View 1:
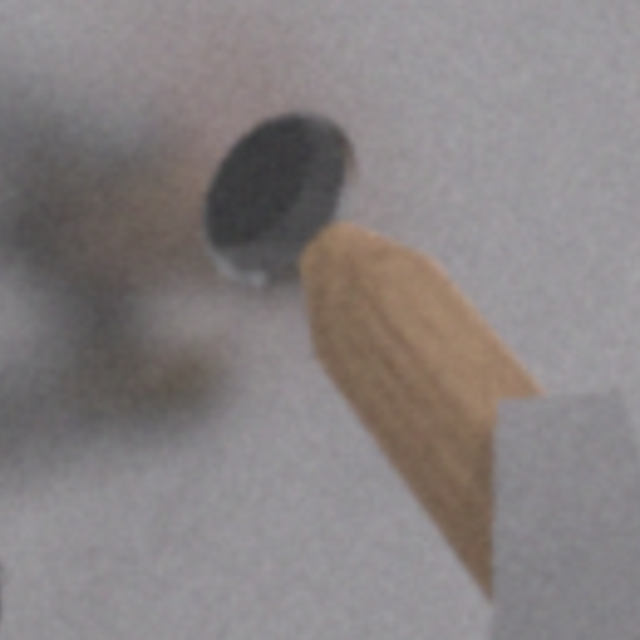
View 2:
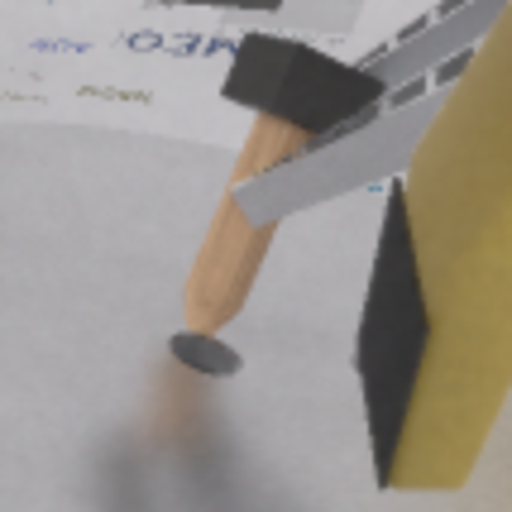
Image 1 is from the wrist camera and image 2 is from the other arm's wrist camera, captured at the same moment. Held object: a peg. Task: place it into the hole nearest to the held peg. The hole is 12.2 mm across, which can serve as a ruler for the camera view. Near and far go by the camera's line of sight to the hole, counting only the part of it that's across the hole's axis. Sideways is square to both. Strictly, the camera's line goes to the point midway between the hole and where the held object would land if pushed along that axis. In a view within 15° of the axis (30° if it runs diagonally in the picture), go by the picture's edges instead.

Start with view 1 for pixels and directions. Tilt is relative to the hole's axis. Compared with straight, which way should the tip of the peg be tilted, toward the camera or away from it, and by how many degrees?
Away from the camera, 15°
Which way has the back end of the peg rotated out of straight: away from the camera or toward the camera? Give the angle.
Away from the camera, 15°
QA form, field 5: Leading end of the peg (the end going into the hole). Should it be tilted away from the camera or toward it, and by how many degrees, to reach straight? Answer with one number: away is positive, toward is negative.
15°
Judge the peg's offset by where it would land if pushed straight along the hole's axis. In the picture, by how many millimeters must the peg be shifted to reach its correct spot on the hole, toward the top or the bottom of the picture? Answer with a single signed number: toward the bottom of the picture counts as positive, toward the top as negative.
-1.0 mm
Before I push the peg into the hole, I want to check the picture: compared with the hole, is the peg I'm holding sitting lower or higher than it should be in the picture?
lower
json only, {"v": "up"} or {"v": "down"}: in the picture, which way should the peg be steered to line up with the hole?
{"v": "up"}
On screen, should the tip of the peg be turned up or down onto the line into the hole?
down
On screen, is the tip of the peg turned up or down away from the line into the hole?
up
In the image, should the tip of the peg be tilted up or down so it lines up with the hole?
down
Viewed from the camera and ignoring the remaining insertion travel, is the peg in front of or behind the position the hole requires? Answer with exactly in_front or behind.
behind
